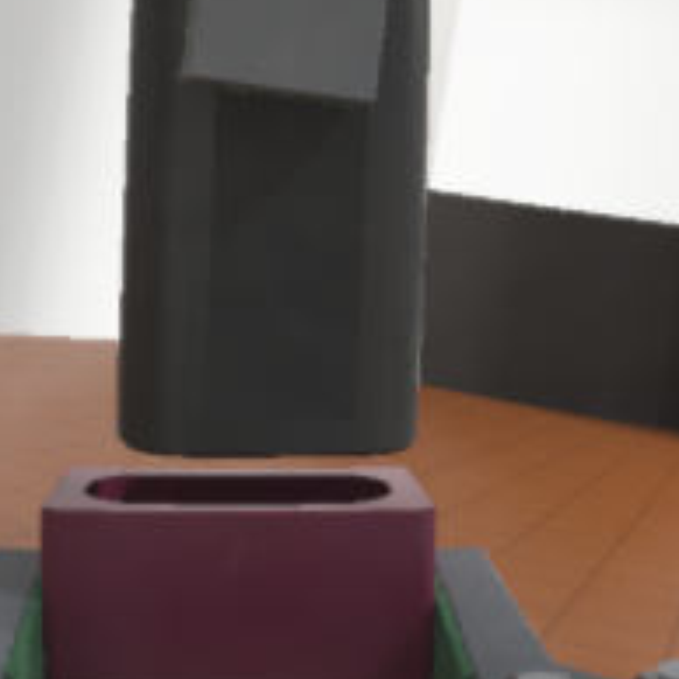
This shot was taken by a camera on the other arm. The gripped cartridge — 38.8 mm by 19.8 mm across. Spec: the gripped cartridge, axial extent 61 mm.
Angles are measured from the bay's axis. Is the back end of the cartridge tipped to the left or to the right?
right
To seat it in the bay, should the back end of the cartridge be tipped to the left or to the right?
left
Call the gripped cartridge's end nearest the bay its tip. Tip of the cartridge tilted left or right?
Left
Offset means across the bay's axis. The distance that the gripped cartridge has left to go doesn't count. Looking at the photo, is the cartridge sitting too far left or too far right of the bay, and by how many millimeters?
Too far right, 3.6 mm
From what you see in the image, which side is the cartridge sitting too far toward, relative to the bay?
The right
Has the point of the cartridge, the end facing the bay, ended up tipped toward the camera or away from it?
Away from it
